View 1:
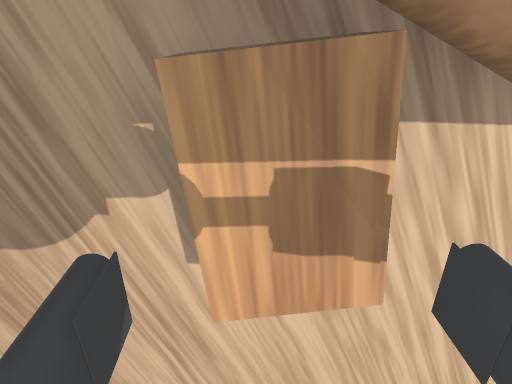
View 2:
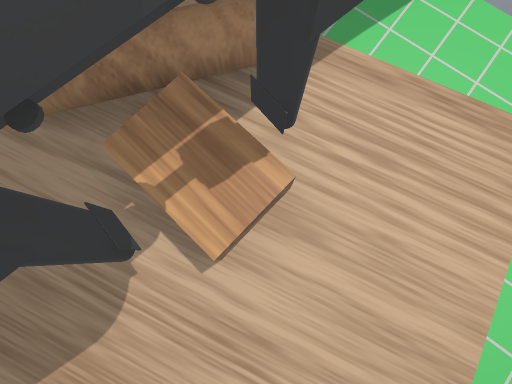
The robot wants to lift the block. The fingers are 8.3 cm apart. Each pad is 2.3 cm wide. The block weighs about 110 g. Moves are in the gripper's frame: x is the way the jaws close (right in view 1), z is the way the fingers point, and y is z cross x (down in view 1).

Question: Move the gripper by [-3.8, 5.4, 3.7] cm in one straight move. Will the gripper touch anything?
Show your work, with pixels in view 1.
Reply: Path of the gripper's tip: [285, 283] to [183, 324]
Height above the table: 5.3 cm to 1.6 cm
After 4.2 cm, a finger hits the block at [337, 282].
Answer: Yes

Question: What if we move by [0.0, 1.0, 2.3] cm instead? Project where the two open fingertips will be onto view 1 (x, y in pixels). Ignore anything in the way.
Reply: [152, 264] and [397, 257]

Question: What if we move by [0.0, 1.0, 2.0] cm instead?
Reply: [150, 271] and [401, 264]

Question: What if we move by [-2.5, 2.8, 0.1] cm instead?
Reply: [55, 363] and [334, 352]

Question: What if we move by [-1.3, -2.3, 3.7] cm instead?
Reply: [109, 156] and [358, 152]

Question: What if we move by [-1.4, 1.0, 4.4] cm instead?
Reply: [129, 230] and [338, 225]

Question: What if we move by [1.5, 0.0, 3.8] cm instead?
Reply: [200, 214] and [423, 209]
